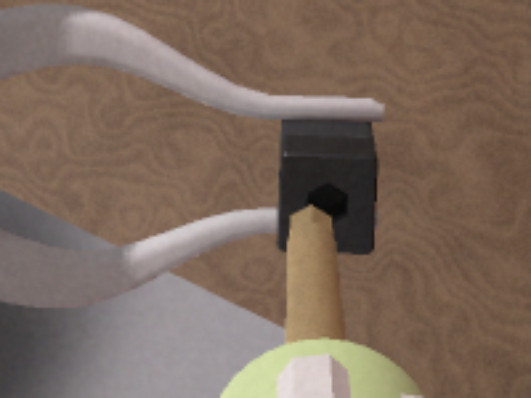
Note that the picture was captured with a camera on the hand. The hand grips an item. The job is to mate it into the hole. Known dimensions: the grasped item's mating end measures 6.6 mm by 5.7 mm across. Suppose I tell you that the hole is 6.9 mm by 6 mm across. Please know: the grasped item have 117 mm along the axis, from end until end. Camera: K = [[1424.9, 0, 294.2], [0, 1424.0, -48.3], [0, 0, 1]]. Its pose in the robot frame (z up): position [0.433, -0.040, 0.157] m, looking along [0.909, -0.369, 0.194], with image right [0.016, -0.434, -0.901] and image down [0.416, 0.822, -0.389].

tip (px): (310, 227)
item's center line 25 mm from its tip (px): (313, 281)
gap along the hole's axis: 9.0 mm
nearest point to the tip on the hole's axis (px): (328, 227)
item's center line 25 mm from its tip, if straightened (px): (312, 302)
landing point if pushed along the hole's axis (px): (309, 204)

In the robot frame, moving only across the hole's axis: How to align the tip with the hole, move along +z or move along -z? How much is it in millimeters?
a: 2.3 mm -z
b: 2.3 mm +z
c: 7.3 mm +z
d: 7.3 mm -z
a

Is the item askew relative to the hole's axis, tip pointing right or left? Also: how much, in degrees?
0 degrees

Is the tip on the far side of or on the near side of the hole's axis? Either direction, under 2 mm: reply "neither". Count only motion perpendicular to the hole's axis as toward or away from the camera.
neither

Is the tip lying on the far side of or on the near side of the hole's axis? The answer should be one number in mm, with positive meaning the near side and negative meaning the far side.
0.2

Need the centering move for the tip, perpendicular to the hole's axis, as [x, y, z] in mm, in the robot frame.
[0.1, -1.1, -2.3]

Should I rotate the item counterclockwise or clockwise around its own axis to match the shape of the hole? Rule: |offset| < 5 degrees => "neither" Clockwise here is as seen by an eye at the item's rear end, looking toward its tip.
neither

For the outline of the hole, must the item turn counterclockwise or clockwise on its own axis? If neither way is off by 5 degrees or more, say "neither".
neither

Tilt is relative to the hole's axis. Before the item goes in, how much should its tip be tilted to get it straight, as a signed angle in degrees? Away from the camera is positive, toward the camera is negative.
-6°

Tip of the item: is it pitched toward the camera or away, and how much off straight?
Away, 6°
